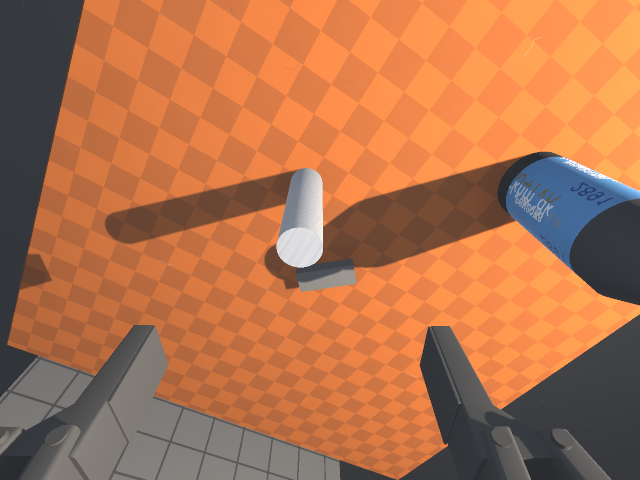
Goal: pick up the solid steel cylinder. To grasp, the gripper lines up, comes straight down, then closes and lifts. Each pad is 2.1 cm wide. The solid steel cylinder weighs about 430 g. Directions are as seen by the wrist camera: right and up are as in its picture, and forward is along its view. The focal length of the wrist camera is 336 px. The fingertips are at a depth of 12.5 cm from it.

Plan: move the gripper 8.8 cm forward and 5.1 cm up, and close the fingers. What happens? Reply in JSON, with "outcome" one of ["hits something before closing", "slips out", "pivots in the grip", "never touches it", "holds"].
{"outcome": "holds"}
